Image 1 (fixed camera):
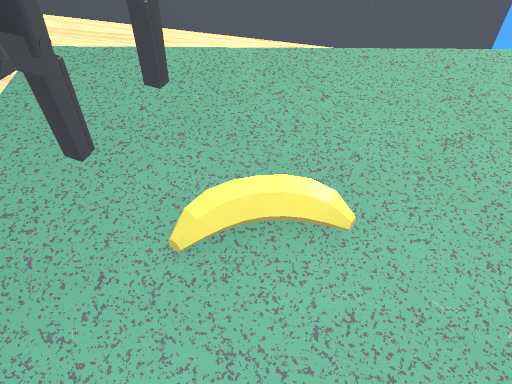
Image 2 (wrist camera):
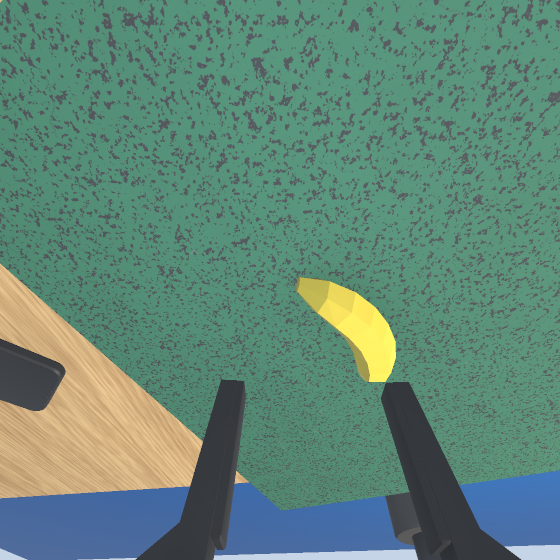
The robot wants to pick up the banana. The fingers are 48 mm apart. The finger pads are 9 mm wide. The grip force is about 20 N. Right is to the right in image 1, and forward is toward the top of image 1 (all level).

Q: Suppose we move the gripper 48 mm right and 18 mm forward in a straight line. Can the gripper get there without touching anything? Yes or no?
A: Yes
